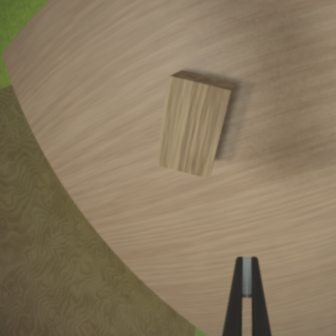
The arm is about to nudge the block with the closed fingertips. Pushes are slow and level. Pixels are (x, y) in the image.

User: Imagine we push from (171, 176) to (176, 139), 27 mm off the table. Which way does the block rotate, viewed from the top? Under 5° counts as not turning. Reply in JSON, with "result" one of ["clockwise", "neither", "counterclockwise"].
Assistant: {"result": "clockwise"}
